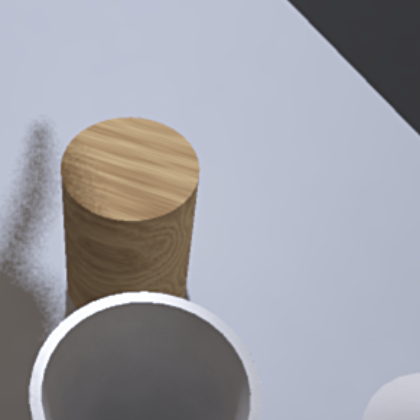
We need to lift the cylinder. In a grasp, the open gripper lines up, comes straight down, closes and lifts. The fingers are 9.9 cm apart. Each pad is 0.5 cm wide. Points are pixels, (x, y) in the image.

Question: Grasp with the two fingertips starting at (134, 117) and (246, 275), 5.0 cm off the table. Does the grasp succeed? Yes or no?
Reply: No
